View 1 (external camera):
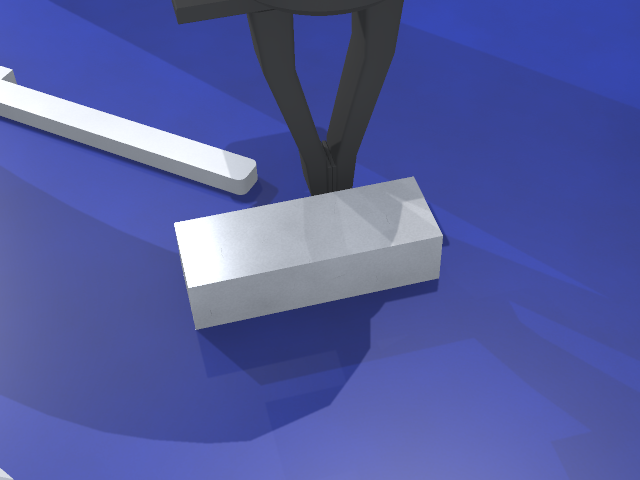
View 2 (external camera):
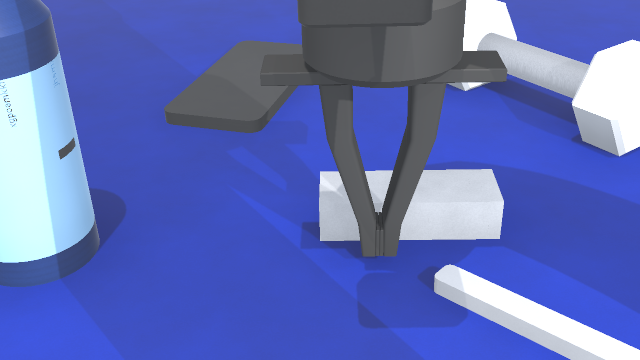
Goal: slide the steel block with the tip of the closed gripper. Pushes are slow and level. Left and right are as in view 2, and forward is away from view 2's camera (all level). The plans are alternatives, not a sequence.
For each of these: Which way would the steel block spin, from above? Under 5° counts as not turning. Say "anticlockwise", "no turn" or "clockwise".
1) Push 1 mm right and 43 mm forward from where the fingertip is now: clockwise
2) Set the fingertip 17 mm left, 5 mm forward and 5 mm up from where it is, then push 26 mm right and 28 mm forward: clockwise
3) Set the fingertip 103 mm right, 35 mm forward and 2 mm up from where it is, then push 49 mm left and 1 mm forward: no turn
